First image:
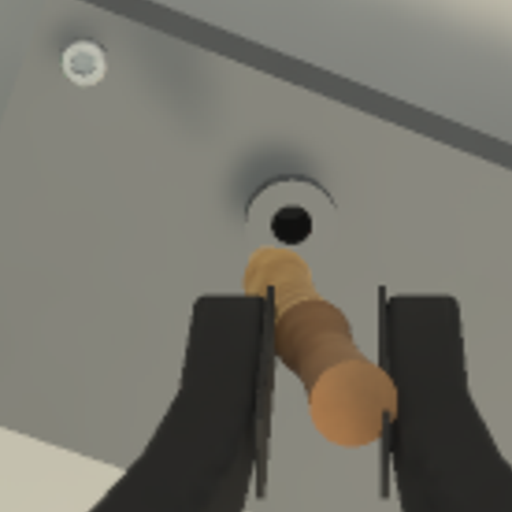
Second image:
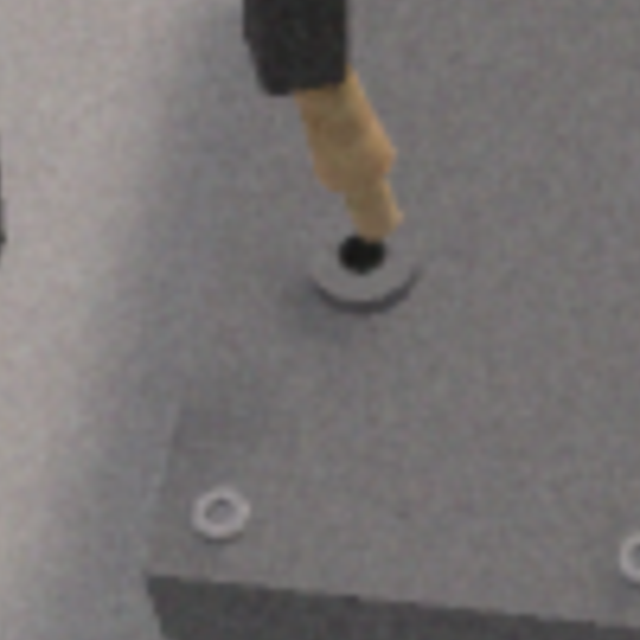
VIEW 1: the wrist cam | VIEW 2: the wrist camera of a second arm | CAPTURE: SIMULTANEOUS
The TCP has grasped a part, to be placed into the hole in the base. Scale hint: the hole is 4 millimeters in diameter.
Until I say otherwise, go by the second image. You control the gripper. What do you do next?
Tilt the part's rear end 8 degrees to the right and 5 degrees nearer to the camera, pivoting on its leading end. Shift the part 2 mm to the left and 3 mm further from the camera. Then guide it straight in.
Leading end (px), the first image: (266, 264)
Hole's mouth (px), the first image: (291, 225)
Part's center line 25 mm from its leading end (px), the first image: (302, 321)
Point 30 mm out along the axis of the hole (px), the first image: (304, 327)
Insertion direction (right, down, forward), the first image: [-0.07, -0.36, 0.93]
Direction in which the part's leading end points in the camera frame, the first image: [-0.16, -0.24, 0.96]
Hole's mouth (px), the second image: (362, 253)
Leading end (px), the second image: (377, 222)
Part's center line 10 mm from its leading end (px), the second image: (348, 147)
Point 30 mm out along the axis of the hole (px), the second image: (326, 42)
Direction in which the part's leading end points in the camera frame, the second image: [0.18, 0.58, 0.80]
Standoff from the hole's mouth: 8 mm
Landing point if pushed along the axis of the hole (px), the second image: (386, 275)
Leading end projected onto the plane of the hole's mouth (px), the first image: (264, 238)

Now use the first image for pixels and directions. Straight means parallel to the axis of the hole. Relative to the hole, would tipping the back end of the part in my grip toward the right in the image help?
No

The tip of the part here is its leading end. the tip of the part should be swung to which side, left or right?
right
